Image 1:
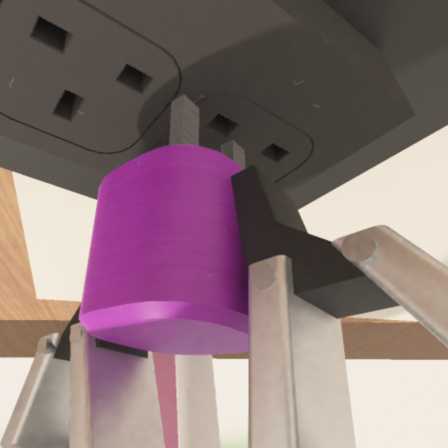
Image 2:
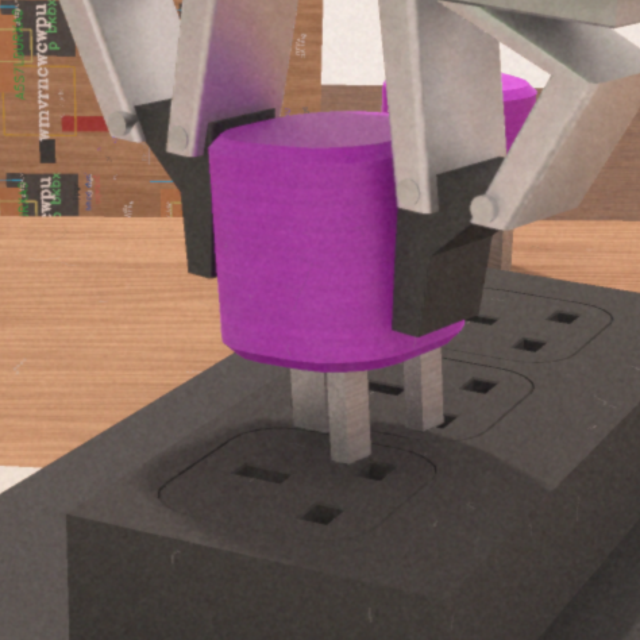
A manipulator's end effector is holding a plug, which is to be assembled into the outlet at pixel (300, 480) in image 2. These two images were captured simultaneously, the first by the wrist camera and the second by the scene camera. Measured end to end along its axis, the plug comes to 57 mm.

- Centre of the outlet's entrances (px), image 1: x=227, y=158
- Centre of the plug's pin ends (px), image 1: x=183, y=140
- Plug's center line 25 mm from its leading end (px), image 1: x=181, y=215
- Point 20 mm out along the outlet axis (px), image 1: x=235, y=210
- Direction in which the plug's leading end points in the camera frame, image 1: [0.08, -0.88, 0.46]
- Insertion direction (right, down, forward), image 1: [0.00, -0.85, 0.52]
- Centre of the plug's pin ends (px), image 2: x=348, y=435
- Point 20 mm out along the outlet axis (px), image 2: x=302, y=375
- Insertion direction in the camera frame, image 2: [-0.04, 0.93, 0.38]
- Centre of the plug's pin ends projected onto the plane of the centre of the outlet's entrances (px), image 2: x=347, y=448
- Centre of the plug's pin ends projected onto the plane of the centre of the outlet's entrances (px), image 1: x=183, y=134

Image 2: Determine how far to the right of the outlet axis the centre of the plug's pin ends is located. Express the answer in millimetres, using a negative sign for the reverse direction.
8.5

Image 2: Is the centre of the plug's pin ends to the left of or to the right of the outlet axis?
Right

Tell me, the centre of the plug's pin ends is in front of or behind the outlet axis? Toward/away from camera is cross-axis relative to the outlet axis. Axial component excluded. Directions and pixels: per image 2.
Behind

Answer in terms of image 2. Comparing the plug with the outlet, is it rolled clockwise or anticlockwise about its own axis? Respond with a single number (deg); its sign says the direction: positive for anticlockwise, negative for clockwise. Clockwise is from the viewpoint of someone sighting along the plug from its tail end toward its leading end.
-14

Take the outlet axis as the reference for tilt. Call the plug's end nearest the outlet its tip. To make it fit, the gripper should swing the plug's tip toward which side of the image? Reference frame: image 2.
Left

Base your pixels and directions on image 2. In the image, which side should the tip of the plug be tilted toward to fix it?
Left

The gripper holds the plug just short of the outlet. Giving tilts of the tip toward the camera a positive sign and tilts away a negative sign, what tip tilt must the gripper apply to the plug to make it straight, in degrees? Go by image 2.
-4°

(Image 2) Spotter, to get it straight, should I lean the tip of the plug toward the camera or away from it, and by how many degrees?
Away from the camera, 4°
